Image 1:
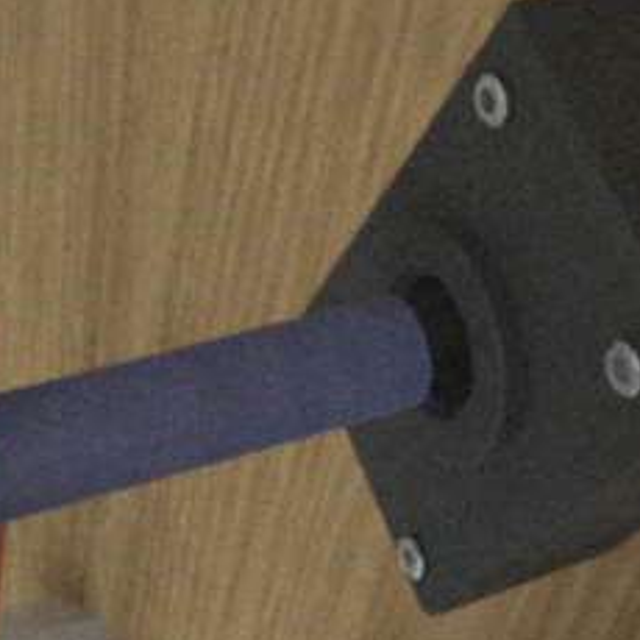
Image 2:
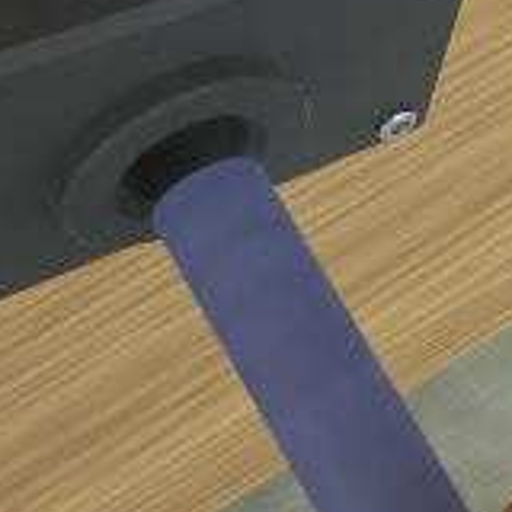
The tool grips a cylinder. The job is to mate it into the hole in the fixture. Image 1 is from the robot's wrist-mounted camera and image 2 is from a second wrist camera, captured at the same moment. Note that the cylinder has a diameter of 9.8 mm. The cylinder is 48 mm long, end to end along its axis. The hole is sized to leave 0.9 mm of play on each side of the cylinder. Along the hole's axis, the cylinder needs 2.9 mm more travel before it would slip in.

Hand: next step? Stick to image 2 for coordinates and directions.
It's lined up and straight, so push it straight in.
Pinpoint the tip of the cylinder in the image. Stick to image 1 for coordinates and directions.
(400, 350)
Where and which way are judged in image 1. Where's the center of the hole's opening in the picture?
(428, 343)
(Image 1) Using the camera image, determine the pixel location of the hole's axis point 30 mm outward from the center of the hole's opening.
(104, 430)
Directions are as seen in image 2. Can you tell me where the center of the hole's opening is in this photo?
(191, 168)
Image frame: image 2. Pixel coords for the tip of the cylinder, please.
(207, 195)
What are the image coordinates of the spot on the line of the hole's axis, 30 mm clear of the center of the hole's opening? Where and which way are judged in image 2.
(372, 476)
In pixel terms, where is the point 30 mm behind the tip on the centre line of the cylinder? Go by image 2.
(391, 509)
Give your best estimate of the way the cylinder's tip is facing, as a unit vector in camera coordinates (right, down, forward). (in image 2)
[-0.54, -0.78, 0.32]
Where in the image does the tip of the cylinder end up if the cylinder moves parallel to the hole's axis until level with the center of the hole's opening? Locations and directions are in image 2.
(191, 168)
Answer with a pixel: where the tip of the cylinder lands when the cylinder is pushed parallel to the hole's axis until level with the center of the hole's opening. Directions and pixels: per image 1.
(428, 343)
